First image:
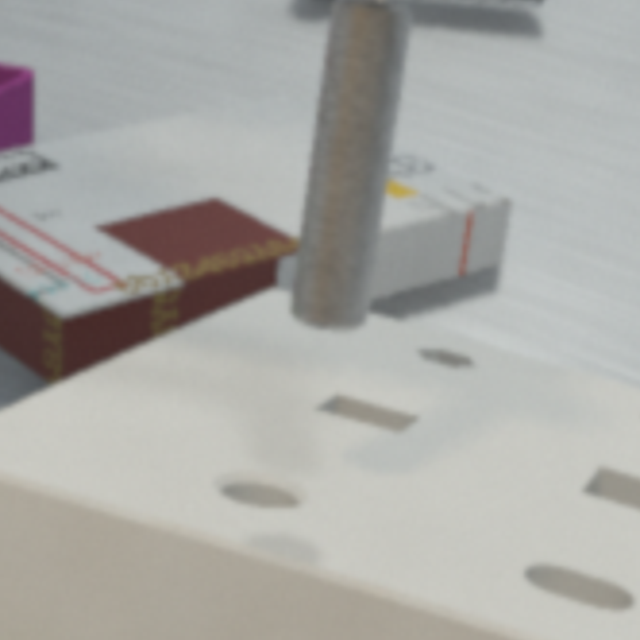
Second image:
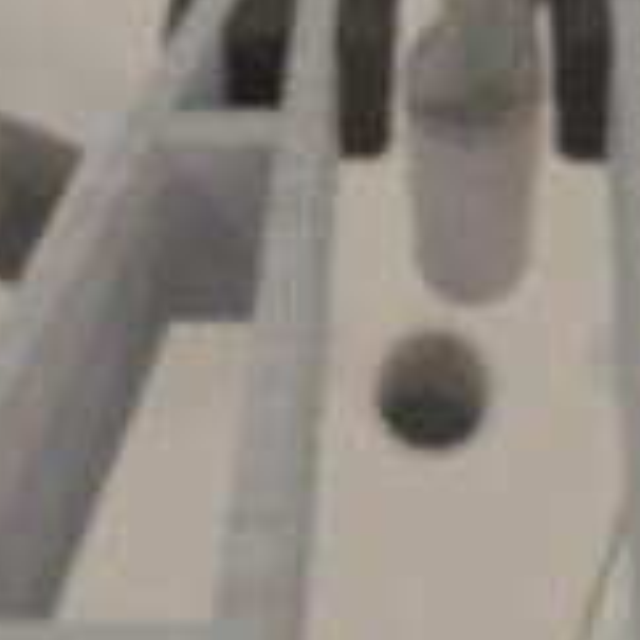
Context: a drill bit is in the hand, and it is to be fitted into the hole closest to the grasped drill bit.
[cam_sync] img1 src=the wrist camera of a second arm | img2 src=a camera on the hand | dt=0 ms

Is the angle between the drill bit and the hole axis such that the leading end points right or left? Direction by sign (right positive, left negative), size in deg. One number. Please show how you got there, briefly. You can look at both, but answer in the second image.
Leading end at (472, 249)
30 mm back along its center line: (473, 93)
If it were straight, that would be at (500, 74)
The difference has a component of 24.5 px left
At about 18.11 px/mm, that's 24.5 / 18.11 = 1.4 mm
Its tail end leans asin(1.4 / 30) = 3° that way, so its leading end points right
=> 3

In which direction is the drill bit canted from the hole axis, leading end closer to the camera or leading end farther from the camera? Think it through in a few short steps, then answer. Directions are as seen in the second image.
If it were straight, the drill bit would be seen about 18° from end-on
It's seen about 16° from end-on
Its tail end leans 18 - 16 = 2° closer to the camera, so its leading end points farther from the camera
=> Farther

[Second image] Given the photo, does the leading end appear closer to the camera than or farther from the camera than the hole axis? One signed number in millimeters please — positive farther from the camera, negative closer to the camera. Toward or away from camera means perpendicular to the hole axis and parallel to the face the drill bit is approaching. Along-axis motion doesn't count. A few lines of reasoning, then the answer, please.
The second image: leading end at (472, 249), hole at (433, 386)
The first image: leading end at (327, 323), hole at (260, 489)
Let g be the gap along the axis, d the offset away from the second image's camera, and s the offset to the right in the second image
s ≈ 1.2 mm
In the second image it looks 8.8 mm out along the axis: 0.25 g + 0.97 d - 0.01 s = 8.8
In the first image it looks 17.8 mm out along the axis: 0.94 g - 0.03 d - 0.35 s = 17.8
Solving: g = 19.5 mm, d = 4.1 mm
=> 4.1
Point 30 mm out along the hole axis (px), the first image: (308, 215)
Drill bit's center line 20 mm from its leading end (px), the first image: (354, 129)
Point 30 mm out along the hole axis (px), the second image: (452, 254)
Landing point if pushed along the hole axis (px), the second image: (457, 334)
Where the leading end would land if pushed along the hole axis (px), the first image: (295, 500)
